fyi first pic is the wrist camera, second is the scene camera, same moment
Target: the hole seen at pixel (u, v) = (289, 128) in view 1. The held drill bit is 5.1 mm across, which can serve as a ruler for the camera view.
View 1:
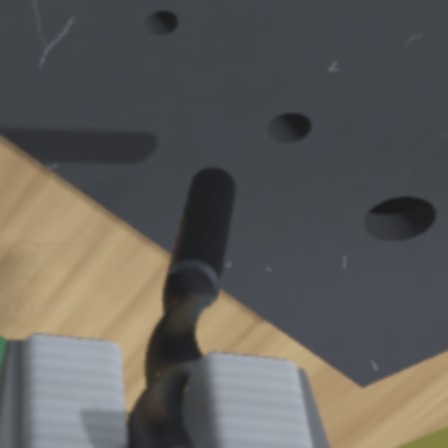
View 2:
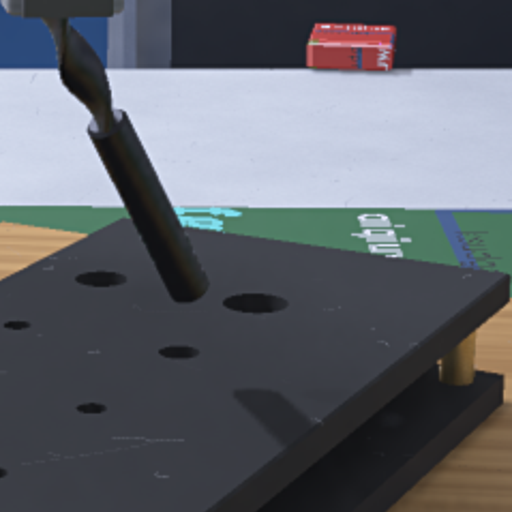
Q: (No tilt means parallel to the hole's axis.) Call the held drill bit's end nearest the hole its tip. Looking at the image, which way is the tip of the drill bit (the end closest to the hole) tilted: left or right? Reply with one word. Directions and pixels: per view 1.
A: right
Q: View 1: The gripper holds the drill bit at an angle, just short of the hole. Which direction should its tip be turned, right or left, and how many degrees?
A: Left, 6 degrees
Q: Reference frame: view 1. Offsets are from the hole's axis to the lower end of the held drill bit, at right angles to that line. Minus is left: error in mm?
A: -10 mm
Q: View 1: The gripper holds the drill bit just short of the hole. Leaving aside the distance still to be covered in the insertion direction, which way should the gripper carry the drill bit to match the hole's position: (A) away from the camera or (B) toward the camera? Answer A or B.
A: A
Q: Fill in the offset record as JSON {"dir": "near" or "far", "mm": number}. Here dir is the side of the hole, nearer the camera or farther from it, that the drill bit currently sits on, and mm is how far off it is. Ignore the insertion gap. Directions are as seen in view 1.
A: {"dir": "near", "mm": 5}
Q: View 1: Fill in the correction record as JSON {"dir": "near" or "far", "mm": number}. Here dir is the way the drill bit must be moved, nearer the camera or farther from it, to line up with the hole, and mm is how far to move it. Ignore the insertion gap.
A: {"dir": "far", "mm": 5}
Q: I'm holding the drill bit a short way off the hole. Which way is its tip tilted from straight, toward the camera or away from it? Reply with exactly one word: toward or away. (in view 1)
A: away
